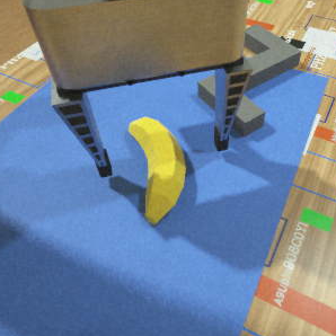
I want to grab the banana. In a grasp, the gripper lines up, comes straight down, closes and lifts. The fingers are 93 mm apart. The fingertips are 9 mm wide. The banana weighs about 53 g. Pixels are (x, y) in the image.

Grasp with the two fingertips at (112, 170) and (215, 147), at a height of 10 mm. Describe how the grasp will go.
It's held firmly, and lifts cleanly.
